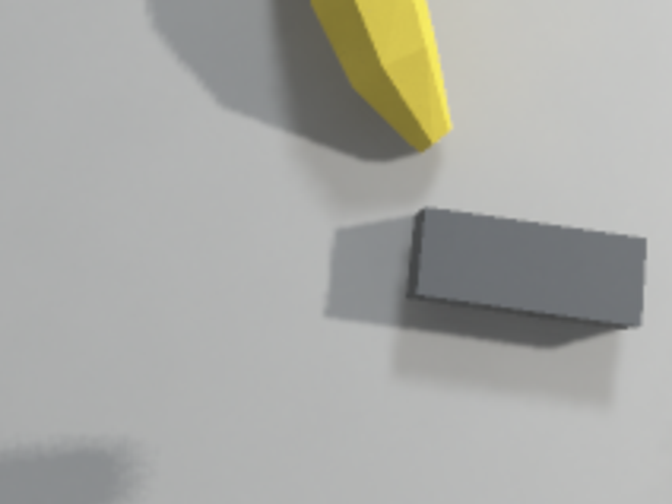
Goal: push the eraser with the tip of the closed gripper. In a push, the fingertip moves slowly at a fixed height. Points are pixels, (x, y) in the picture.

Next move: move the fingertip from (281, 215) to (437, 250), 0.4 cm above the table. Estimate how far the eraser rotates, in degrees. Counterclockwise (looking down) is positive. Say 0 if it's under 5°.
0

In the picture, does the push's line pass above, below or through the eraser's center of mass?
Through it

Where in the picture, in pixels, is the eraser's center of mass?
(524, 268)
